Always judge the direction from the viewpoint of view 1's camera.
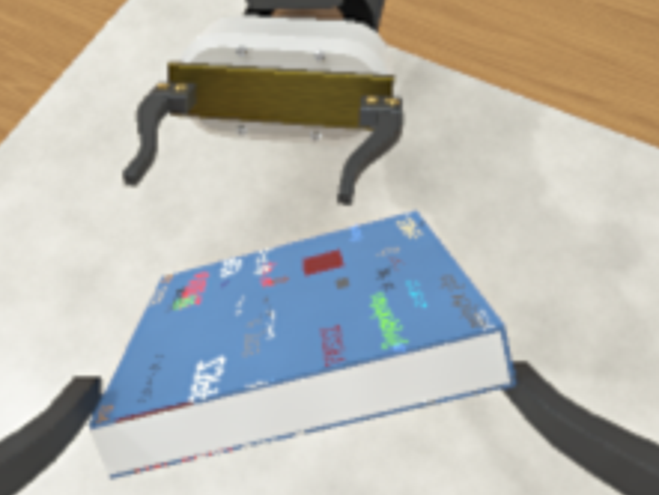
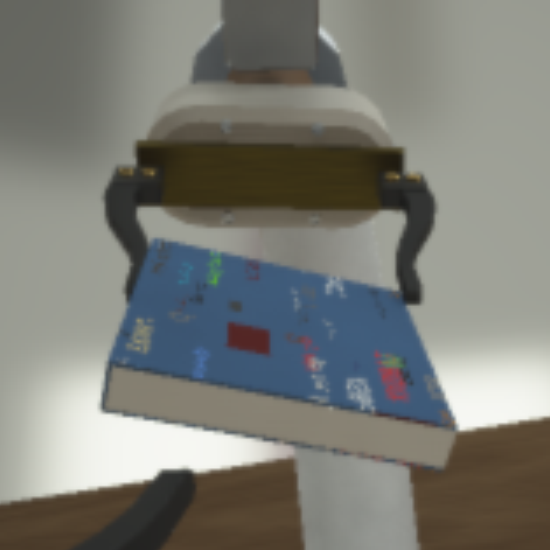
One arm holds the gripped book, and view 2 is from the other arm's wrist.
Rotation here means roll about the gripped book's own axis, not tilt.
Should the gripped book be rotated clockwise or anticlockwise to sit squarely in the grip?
clockwise
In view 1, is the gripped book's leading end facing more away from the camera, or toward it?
away
